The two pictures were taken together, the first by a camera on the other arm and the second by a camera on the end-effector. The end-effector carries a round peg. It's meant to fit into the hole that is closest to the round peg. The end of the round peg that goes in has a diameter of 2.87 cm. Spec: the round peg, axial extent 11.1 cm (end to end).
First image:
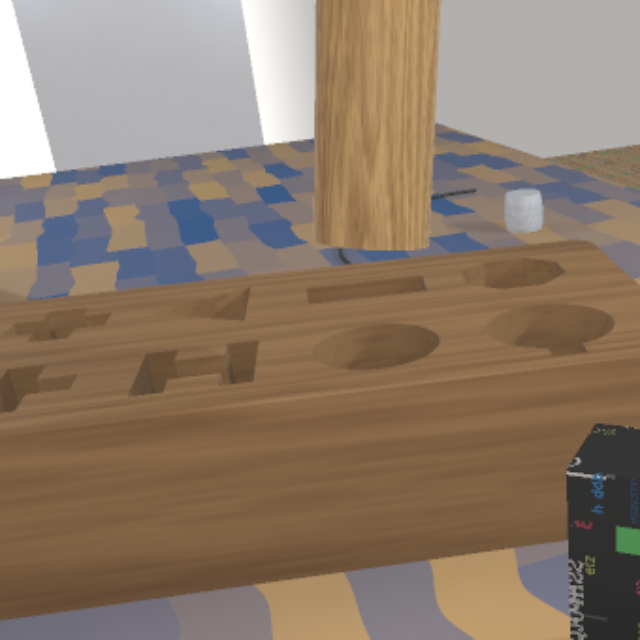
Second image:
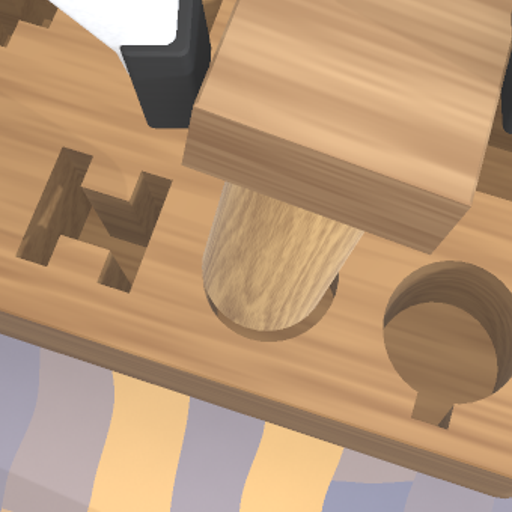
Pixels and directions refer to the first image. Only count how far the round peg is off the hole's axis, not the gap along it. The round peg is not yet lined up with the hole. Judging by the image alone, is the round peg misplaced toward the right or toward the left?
Toward the right
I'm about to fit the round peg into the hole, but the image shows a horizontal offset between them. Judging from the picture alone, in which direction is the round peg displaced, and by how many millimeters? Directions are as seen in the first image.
Right, 1.9 mm.
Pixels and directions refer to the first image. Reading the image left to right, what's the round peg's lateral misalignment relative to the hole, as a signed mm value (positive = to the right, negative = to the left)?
+1.9 mm
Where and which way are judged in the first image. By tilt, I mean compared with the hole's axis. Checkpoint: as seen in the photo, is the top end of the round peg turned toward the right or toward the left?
right
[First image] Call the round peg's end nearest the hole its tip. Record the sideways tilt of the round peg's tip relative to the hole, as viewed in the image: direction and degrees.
Left, 8.5°
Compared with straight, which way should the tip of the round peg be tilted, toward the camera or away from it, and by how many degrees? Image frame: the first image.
Away from the camera, 6.6°
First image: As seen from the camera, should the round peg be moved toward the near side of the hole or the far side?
far
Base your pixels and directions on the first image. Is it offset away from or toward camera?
Toward
